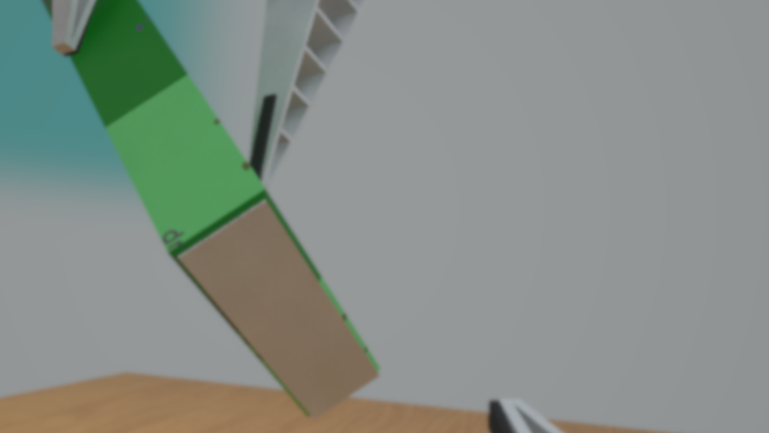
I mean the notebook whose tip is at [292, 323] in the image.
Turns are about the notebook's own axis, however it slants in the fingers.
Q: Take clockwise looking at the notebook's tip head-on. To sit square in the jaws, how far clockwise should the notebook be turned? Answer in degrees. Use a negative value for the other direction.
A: -12

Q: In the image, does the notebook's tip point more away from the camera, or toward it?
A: toward

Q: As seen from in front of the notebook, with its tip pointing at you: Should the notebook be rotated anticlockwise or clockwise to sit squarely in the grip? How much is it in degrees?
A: anticlockwise, 12°

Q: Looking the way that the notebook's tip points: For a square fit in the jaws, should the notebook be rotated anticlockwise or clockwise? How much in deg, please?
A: clockwise, 12°
